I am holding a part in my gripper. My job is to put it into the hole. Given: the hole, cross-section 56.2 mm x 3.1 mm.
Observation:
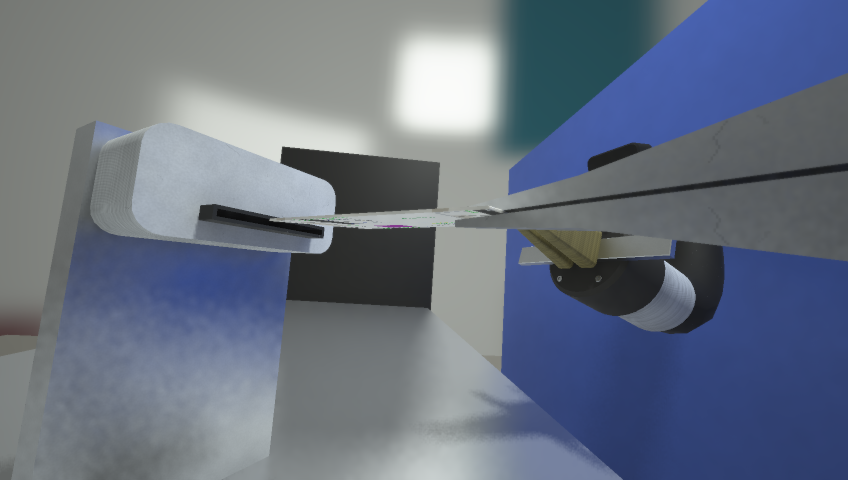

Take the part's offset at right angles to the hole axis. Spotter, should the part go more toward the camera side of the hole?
Yes
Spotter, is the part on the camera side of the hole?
No
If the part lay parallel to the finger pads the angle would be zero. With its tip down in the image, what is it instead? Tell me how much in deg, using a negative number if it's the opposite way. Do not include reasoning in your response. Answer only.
0
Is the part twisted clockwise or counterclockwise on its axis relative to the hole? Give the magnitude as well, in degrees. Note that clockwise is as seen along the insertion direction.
6° counterclockwise
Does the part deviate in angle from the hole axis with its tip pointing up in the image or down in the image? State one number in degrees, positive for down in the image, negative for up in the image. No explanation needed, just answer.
1
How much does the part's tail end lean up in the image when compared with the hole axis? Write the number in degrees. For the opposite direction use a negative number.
1
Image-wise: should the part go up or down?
Up
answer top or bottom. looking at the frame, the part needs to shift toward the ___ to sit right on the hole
top
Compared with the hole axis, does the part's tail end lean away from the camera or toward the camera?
Toward
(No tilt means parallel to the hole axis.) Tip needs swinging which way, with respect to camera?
Toward the camera.
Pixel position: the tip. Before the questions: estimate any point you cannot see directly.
[325, 224]
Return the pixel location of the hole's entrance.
[277, 224]
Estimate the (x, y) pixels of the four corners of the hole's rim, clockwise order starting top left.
[217, 208], [322, 229], [321, 235], [216, 216]
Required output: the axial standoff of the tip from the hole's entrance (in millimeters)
28
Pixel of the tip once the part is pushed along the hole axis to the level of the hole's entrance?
[283, 225]
